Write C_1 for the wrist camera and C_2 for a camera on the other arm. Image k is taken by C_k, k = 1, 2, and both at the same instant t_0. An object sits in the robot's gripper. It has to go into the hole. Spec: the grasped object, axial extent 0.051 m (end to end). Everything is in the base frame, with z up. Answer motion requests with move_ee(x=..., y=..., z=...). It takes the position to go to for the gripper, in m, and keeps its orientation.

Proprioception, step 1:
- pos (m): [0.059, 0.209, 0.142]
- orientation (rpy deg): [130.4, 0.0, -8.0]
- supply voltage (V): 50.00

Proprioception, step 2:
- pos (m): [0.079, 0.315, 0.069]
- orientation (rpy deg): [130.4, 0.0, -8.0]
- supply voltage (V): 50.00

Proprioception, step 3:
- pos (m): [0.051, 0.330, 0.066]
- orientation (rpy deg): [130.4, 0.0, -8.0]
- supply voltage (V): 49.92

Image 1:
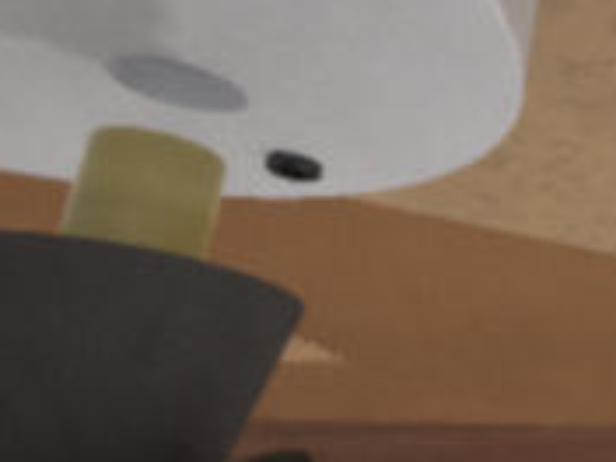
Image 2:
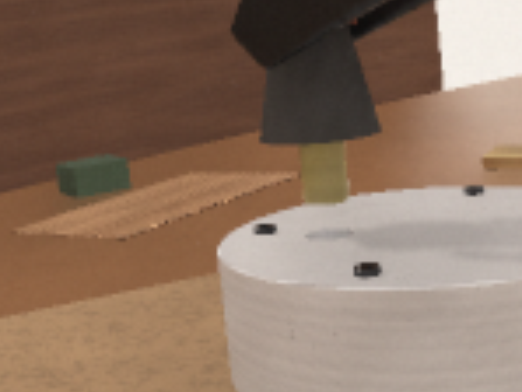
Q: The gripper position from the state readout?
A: [0.051, 0.330, 0.066]
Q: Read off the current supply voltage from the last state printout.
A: 49.92 V
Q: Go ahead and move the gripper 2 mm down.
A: move_ee(x=0.051, y=0.330, z=0.064)
